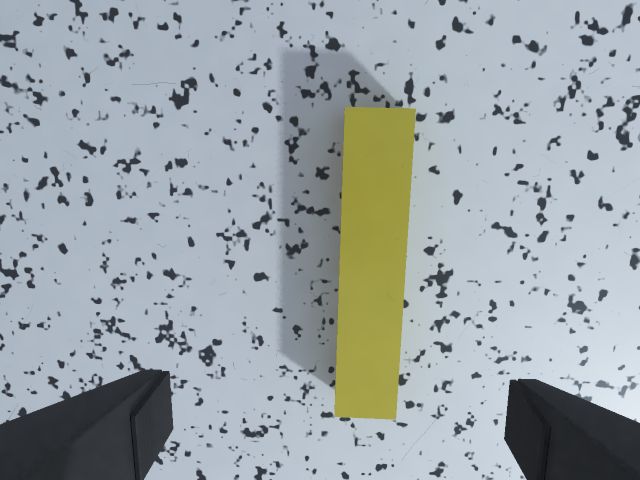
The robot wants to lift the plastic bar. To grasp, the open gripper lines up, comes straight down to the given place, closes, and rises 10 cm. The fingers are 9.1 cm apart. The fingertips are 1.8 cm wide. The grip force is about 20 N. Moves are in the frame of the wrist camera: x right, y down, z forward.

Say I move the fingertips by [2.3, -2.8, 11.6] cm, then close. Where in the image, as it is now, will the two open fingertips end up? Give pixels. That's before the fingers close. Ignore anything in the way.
[285, 270] and [460, 273]

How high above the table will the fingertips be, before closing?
2.3 cm

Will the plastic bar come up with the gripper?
Yes.

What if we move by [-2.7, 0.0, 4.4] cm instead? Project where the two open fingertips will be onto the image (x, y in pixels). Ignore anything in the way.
[136, 359] and [382, 365]

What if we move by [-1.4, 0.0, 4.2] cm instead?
[170, 360] and [419, 366]

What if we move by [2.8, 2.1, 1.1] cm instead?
[278, 457] and [587, 467]

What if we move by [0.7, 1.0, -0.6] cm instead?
[190, 445] and [542, 456]

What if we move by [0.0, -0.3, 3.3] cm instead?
[202, 359] and [467, 366]

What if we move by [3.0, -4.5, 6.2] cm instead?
[292, 238] and [518, 241]
